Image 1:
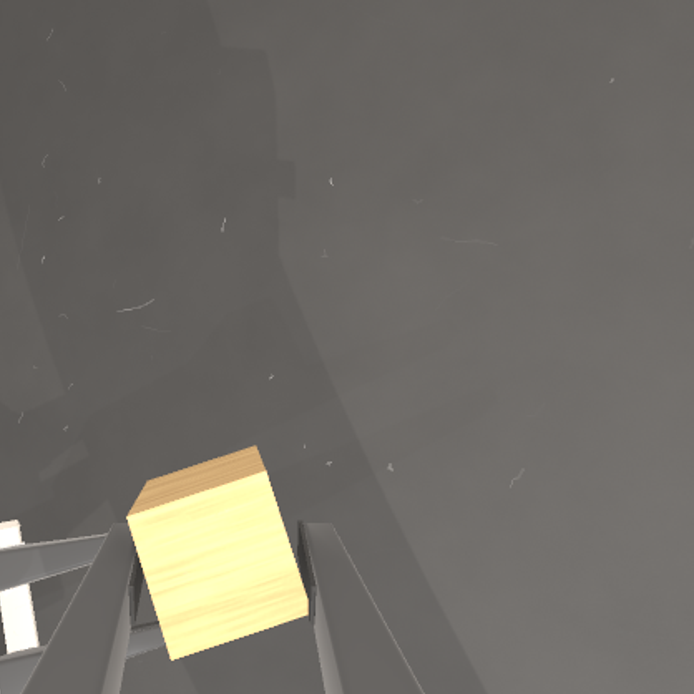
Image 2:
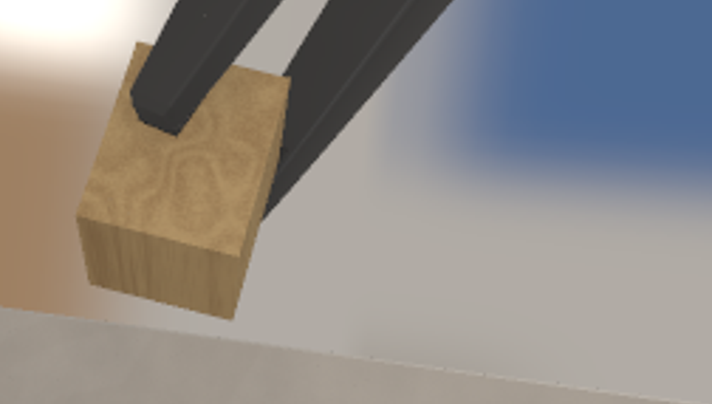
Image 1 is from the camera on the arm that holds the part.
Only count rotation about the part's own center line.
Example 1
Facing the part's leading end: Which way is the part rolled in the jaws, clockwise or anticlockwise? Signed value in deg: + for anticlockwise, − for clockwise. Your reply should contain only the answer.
-18.0
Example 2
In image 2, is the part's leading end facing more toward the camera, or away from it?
Toward
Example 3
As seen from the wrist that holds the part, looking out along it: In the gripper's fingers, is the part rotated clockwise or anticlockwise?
Anticlockwise
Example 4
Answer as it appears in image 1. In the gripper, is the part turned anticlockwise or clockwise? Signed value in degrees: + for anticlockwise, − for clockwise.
18.0
